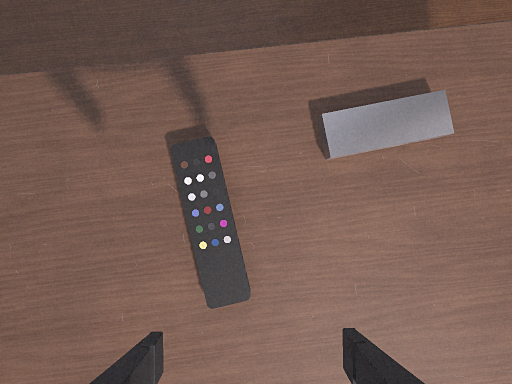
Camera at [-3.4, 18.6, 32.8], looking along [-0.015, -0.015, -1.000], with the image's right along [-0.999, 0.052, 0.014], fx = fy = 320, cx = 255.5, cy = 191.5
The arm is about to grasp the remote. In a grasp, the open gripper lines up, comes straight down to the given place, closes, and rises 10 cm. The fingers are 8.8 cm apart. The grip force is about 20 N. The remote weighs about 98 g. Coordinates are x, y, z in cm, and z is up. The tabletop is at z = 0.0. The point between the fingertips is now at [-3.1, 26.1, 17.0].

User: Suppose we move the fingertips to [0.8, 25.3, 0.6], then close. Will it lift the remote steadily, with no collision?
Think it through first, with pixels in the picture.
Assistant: Open fingertips: [168, 266] and [256, 265]
Their height above the table: 0.6 cm
Way in: clear.
The fingers overlap it by 1.1 cm from their tips.
Width at the pads: 4.6 cm
Once gripped, the pads press on it about 10° from head-on.
Weight: about 98 g
Center of mass: [211, 221], 4.6 cm horizontally from the middle of where it's gripped
The pads can hold that.
Answer: Yes

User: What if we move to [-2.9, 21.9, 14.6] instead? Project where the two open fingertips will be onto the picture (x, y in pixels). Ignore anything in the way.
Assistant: [166, 256] and [321, 253]

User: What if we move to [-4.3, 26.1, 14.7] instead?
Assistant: [194, 331] and [351, 328]
